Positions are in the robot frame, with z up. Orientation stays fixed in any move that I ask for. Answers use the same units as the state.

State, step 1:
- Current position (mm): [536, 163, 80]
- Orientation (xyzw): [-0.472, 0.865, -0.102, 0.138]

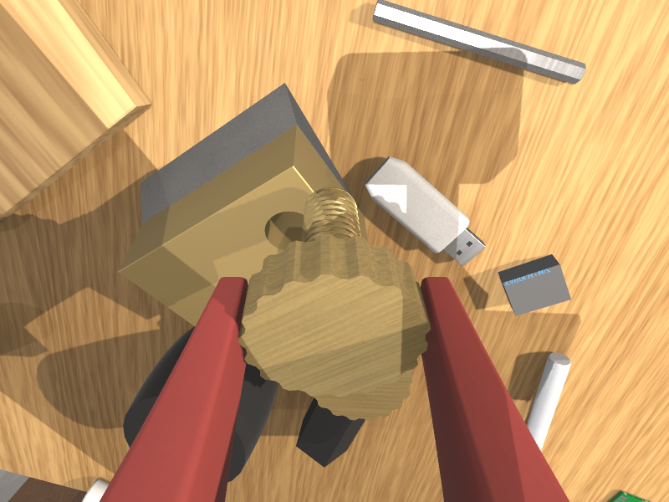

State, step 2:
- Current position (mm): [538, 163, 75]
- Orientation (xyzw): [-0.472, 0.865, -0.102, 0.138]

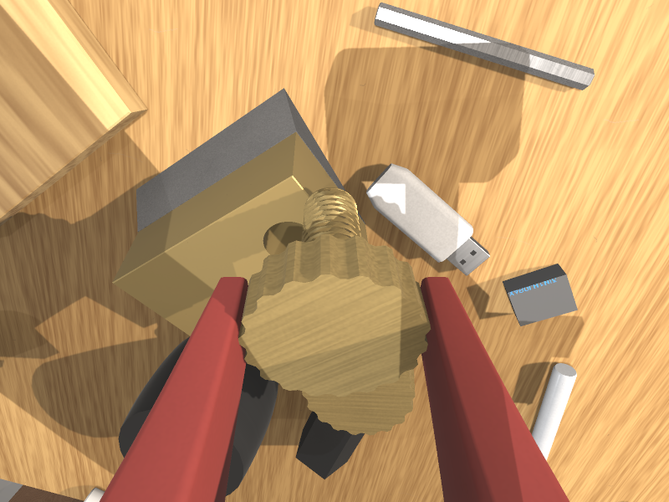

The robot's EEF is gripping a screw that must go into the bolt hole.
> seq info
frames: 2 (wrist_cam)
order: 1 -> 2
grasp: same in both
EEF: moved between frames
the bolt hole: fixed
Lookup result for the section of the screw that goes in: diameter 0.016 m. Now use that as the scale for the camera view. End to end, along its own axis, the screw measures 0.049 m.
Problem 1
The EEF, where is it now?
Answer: [538, 163, 75]

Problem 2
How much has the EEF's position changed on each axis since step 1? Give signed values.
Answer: [2, 0, -5]

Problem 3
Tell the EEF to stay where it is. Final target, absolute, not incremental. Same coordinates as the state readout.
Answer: [538, 163, 75]
